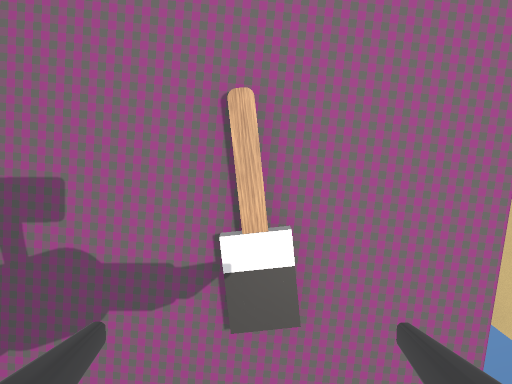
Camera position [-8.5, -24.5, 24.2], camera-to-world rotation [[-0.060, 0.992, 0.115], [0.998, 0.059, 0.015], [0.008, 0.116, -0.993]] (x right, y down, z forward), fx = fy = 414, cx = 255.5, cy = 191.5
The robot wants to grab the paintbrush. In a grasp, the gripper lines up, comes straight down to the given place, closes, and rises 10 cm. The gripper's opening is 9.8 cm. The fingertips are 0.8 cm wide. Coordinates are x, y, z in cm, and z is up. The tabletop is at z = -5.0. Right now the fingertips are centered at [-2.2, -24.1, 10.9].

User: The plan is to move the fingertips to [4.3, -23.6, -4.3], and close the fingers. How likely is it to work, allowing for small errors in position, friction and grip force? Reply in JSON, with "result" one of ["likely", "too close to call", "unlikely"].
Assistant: {"result": "likely"}
